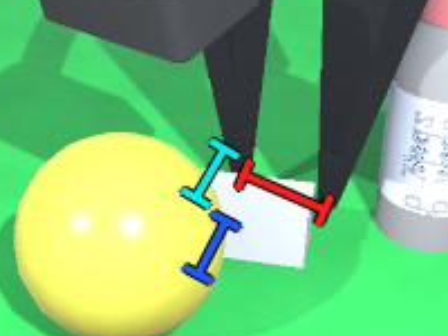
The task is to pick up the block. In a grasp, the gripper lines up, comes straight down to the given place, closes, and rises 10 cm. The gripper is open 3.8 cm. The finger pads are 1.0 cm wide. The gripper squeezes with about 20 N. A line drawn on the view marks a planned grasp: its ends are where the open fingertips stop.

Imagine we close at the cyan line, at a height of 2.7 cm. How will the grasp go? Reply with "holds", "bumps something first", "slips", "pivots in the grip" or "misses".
misses
